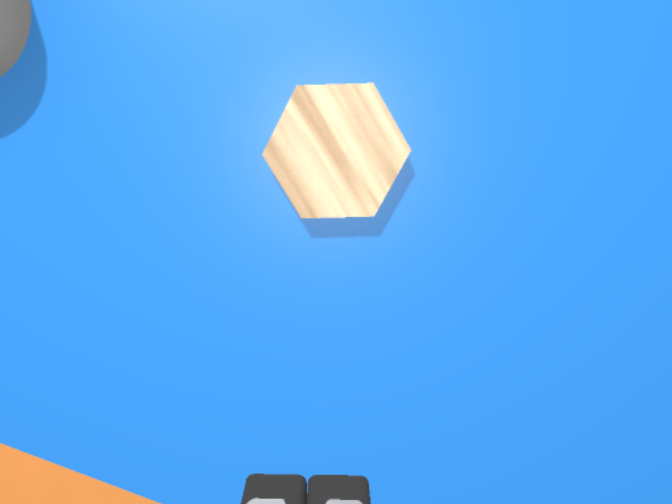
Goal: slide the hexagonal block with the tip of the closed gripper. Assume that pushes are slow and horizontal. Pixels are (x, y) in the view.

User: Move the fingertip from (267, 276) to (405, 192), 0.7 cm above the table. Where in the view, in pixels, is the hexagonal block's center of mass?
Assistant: (336, 152)

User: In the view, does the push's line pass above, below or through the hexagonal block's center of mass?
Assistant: Below it

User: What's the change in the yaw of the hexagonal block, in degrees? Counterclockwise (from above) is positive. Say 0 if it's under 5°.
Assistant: 23
